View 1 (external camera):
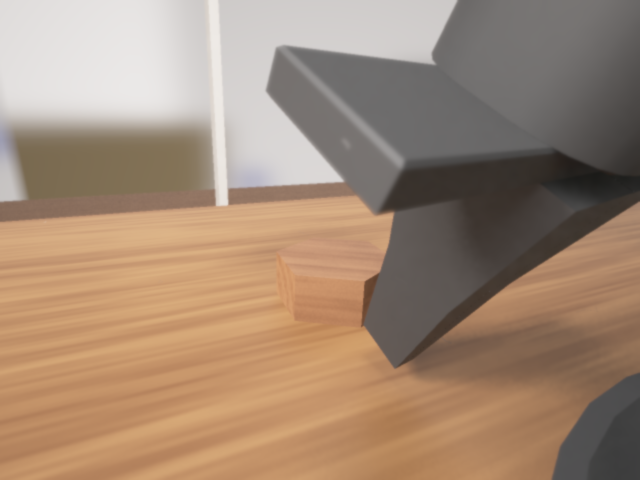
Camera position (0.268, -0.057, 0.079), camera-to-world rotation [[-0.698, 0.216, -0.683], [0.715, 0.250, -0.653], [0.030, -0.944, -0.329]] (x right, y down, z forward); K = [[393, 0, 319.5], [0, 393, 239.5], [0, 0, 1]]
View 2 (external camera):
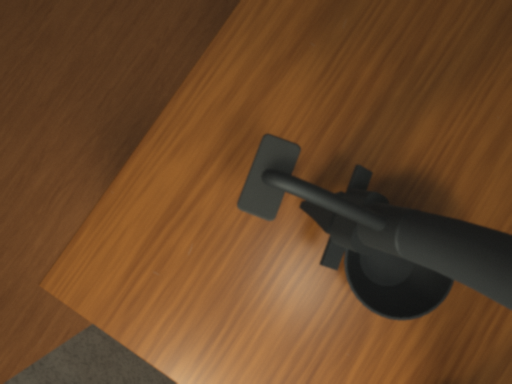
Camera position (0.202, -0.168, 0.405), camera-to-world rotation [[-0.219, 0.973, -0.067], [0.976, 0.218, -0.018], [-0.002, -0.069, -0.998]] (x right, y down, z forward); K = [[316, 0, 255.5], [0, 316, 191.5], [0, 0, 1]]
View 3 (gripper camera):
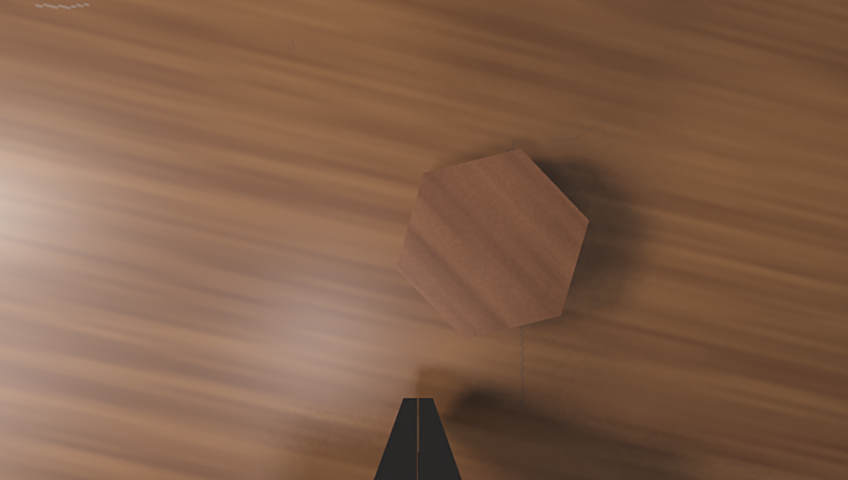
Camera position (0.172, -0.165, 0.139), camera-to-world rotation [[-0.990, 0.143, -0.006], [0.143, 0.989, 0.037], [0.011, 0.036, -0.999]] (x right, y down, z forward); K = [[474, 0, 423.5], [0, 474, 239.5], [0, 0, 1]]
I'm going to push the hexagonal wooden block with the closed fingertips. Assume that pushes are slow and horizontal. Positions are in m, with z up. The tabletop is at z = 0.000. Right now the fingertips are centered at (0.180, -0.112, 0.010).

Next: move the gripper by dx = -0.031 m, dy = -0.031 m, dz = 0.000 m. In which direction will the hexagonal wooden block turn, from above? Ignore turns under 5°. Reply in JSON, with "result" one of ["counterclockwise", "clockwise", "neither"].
{"result": "counterclockwise"}

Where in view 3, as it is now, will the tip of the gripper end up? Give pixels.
(515, 289)

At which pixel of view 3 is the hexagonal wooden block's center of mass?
(487, 243)

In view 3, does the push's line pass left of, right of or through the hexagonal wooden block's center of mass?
Right of it
